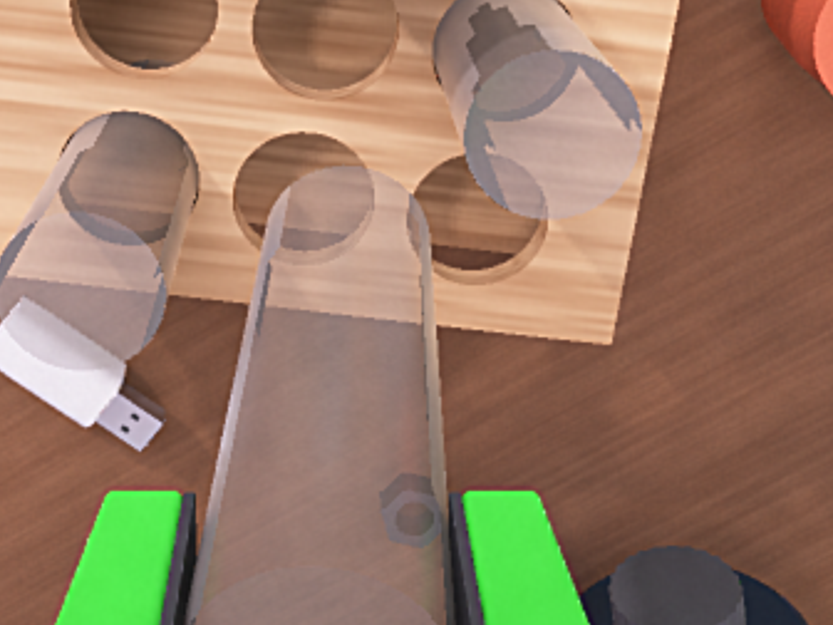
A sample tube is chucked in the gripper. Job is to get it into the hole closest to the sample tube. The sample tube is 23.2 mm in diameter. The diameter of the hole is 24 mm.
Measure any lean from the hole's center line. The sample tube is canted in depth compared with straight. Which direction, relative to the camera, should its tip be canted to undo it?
Away from the camera
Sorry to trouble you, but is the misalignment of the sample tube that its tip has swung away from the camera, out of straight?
No
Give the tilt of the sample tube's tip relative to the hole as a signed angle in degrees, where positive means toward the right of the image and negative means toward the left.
+3°
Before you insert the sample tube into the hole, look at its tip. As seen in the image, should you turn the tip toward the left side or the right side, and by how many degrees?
The left side, 3 degrees
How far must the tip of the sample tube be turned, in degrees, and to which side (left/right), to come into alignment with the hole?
3 degrees, left
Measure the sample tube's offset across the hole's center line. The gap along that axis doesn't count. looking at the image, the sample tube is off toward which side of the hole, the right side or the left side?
the right side
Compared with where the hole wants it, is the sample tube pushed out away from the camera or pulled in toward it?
Pulled in
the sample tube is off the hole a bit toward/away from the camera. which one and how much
toward, 7.4 mm
